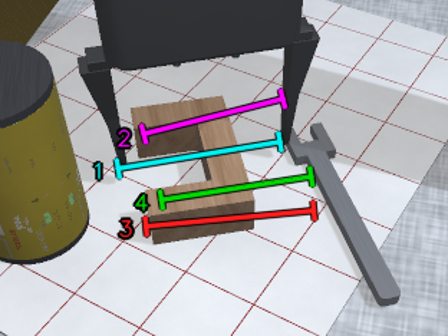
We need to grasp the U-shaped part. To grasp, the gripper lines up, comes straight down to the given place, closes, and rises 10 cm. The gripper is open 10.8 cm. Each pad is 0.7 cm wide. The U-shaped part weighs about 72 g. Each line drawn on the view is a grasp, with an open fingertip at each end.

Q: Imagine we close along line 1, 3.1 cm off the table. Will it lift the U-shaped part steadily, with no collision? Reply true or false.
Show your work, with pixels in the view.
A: Open fingertips: (118, 168) and (279, 141)
Way in: clear.
Between the pads: nothing. They close 0.4 cm short of it.
Answer: false
